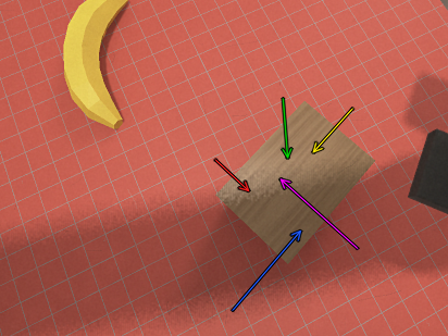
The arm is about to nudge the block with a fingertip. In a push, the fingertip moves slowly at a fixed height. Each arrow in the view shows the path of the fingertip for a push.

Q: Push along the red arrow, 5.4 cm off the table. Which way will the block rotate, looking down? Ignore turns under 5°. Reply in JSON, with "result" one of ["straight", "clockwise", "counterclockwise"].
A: {"result": "counterclockwise"}
